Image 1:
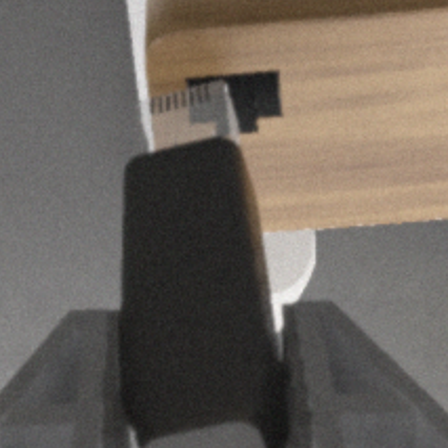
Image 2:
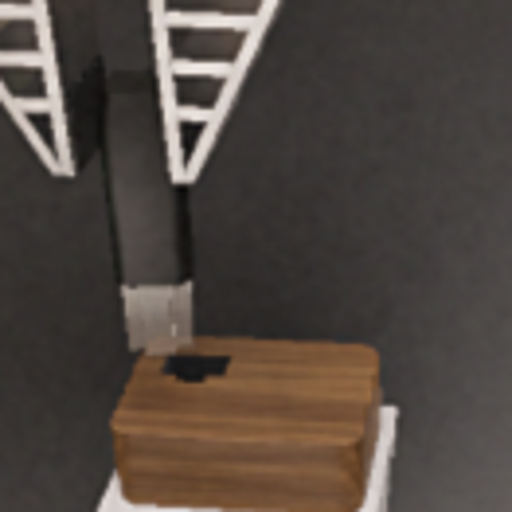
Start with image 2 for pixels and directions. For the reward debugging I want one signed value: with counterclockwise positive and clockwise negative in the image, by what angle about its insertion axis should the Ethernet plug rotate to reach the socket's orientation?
-10°

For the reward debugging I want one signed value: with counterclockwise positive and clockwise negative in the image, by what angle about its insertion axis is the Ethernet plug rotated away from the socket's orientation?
10°

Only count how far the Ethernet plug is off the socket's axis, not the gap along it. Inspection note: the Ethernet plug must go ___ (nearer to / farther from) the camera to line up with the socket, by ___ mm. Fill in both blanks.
Nearer to, 3.1 mm

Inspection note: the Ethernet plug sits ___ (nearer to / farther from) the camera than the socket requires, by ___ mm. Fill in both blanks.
Farther from, 3.1 mm

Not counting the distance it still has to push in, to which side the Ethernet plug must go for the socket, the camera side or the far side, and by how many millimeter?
To the camera side, 3.1 mm.

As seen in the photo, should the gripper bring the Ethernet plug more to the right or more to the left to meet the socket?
It should bring it more to the right.

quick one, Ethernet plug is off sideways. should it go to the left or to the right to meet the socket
to the right

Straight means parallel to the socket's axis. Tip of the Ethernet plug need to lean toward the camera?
Yes
